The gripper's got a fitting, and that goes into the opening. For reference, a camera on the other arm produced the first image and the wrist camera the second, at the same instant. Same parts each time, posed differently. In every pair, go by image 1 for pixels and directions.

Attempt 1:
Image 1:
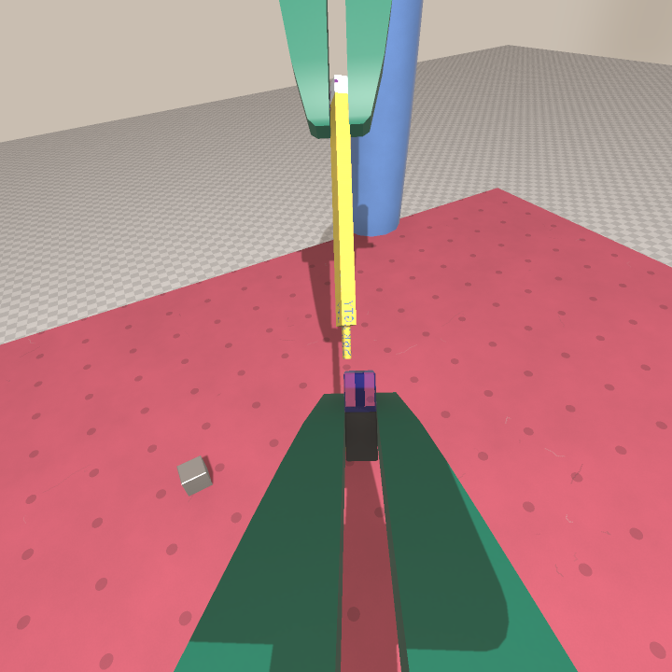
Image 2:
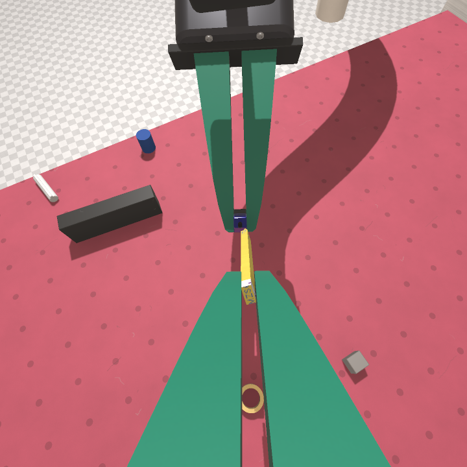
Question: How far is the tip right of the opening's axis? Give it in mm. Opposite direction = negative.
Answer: -3.5

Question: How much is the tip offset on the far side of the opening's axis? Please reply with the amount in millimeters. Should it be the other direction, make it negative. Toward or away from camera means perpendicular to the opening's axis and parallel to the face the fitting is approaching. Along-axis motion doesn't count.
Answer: +3.4

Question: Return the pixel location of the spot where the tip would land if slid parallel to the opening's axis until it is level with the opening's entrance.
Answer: (347, 371)

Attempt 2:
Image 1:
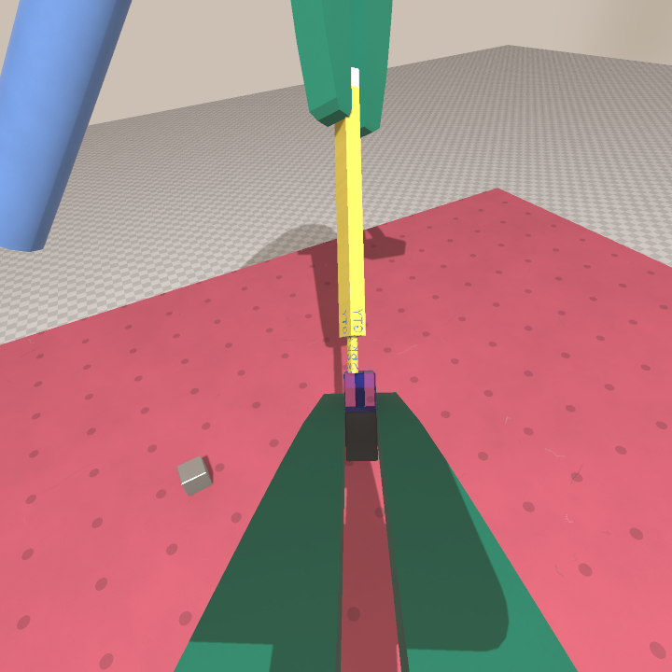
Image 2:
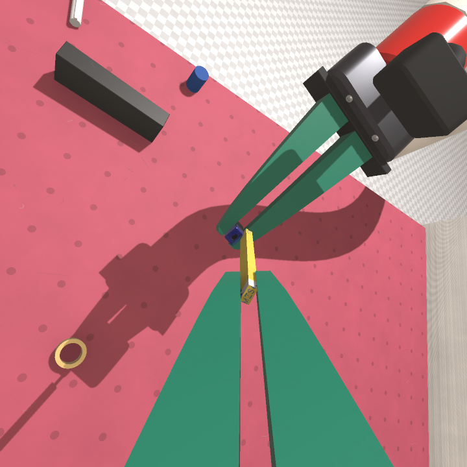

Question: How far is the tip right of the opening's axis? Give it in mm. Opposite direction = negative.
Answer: -1.7

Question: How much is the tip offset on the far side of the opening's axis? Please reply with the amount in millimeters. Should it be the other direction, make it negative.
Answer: -8.3

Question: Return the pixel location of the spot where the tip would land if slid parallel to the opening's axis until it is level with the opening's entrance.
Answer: (353, 373)

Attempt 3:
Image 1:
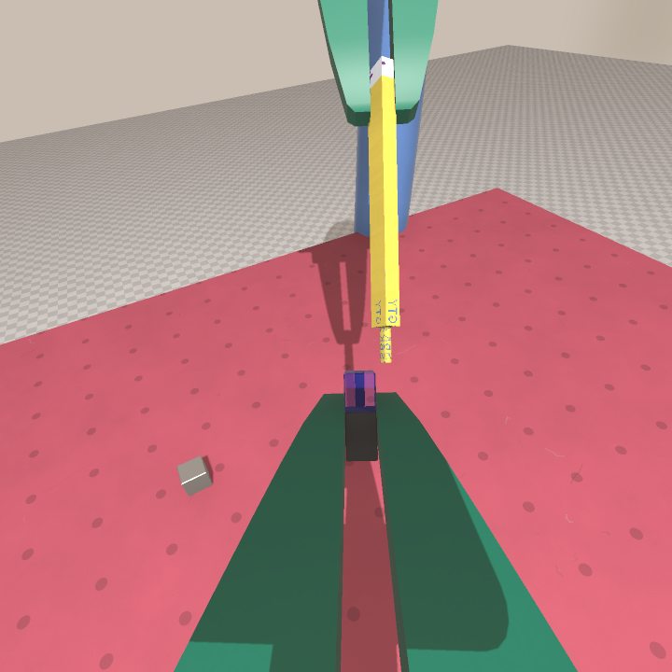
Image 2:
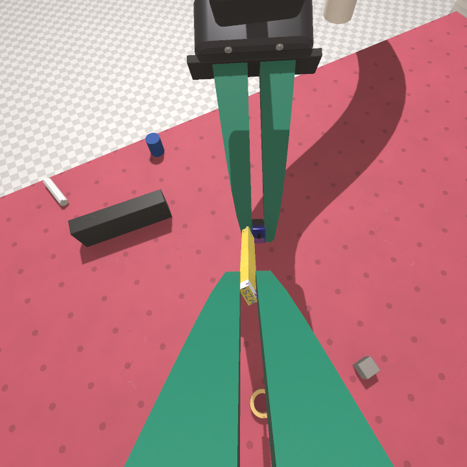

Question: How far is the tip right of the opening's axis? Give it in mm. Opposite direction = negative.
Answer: +7.4

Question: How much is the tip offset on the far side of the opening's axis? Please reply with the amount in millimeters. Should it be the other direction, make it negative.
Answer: -5.9

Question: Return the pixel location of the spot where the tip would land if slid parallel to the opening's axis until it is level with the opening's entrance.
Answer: (386, 372)

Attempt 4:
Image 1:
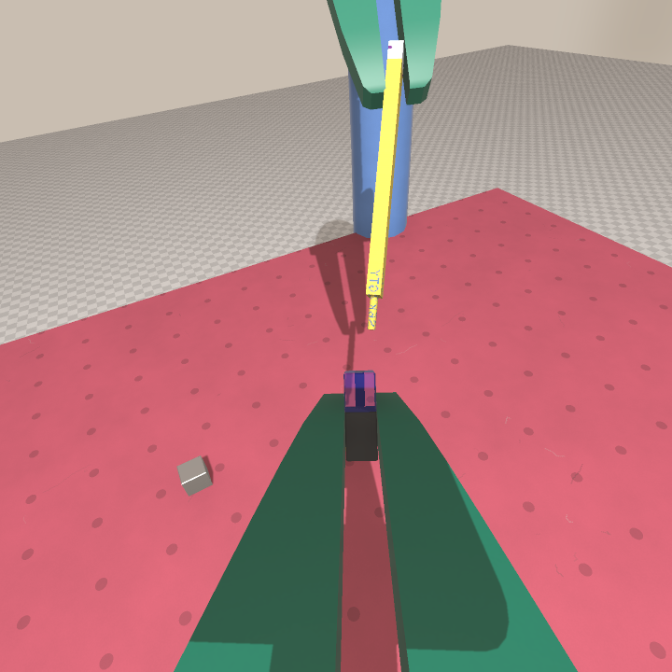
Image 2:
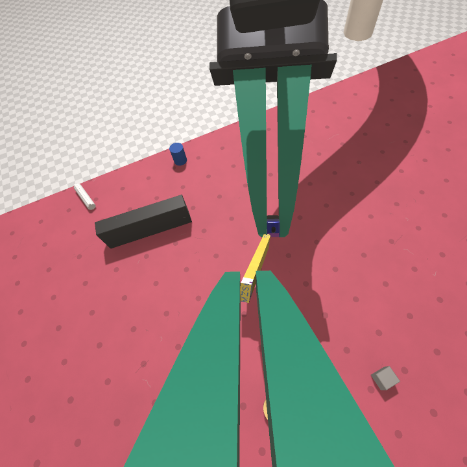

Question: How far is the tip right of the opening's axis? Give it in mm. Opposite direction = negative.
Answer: +3.8

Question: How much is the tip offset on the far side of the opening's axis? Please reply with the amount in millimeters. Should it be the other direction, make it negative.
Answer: +1.7

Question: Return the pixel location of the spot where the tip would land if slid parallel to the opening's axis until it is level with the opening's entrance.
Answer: (372, 370)

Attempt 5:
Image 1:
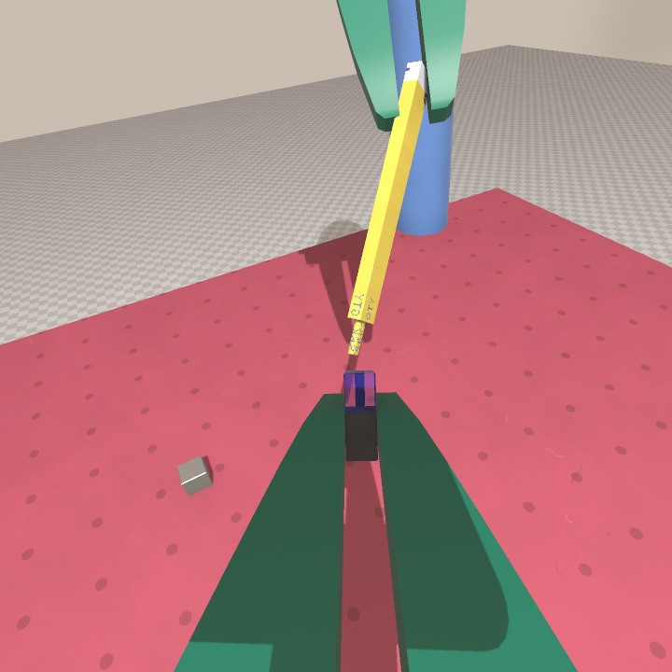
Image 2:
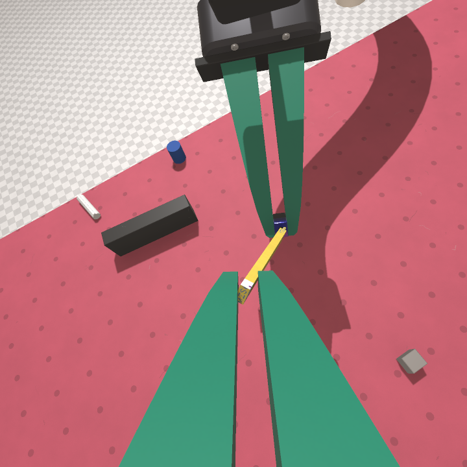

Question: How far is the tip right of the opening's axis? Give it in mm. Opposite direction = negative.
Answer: -1.7

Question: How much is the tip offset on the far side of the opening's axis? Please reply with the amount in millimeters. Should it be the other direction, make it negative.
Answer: -1.6

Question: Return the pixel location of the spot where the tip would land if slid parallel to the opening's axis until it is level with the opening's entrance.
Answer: (353, 372)

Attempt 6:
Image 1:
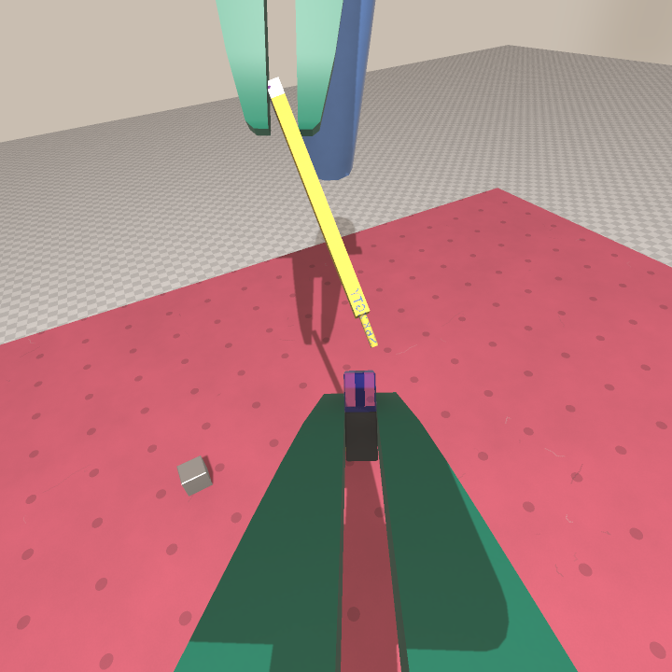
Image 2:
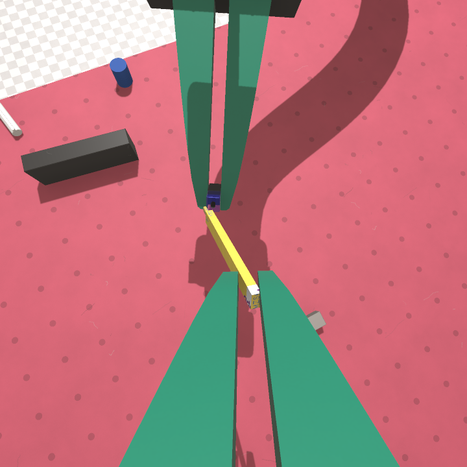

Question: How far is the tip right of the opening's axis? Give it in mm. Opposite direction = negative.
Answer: +4.6

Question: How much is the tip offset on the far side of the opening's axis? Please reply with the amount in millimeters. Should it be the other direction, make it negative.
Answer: 0.0

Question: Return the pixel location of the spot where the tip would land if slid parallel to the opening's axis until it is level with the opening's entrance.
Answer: (375, 371)
